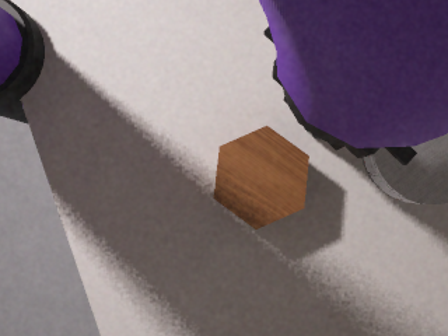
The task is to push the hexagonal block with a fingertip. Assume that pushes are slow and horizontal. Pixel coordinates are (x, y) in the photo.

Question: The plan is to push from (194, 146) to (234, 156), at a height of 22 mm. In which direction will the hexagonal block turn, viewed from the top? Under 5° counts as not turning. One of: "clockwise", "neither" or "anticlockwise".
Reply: clockwise
